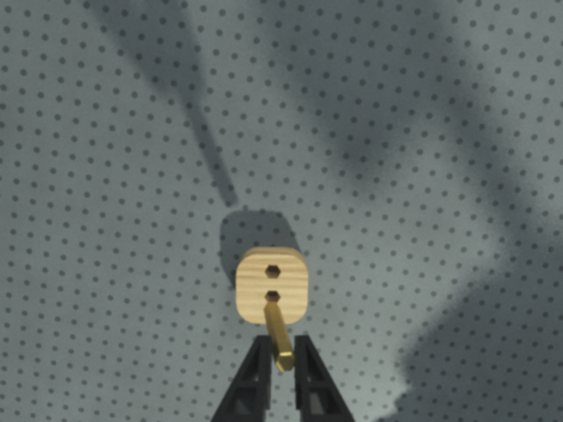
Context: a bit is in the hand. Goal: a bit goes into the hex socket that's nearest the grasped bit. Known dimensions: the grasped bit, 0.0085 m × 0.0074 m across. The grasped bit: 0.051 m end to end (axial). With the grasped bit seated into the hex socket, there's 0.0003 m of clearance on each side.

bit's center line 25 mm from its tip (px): x=277, y=331
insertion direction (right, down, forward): [0.00, -0.20, 0.98]
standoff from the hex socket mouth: 1.8 cm

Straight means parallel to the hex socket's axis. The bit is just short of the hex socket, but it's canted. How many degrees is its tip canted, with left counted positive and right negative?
+7°

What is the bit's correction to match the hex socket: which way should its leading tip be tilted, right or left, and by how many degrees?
Right, 7 degrees
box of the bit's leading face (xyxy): [264, 302, 278, 314]
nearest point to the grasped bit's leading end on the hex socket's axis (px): x=271, y=312
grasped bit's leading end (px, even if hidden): x=271, y=308
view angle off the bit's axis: 24 degrees
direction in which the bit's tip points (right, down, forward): [-0.13, -0.16, 0.98]
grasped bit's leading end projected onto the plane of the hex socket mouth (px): x=272, y=293

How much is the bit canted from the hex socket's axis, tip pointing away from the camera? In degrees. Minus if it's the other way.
3
